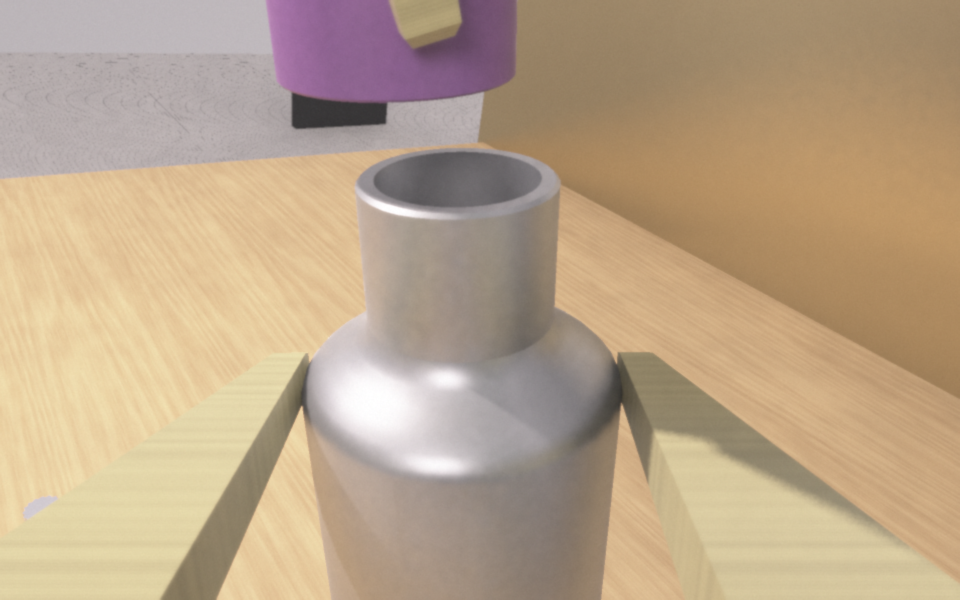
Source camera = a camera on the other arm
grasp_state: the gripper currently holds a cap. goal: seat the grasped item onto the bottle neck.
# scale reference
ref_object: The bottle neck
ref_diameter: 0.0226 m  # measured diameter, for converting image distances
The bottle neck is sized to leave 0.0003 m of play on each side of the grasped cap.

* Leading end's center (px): (397, 74)
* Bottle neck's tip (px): (457, 176)
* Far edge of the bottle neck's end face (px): (453, 147)
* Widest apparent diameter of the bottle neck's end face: 198 px
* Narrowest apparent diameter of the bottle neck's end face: 65 px
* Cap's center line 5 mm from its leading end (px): (395, 27)
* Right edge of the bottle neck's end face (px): (555, 173)
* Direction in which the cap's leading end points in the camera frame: [0.01, 0.88, 0.48]
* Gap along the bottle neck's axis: 9.9 mm
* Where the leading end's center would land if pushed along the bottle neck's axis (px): (403, 161)
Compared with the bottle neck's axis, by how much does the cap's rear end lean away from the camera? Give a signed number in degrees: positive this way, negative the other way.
0.0
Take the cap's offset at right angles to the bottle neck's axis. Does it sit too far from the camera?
Yes.
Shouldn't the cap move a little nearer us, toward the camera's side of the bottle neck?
Yes
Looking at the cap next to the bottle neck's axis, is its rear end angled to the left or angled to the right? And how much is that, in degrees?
0.0°
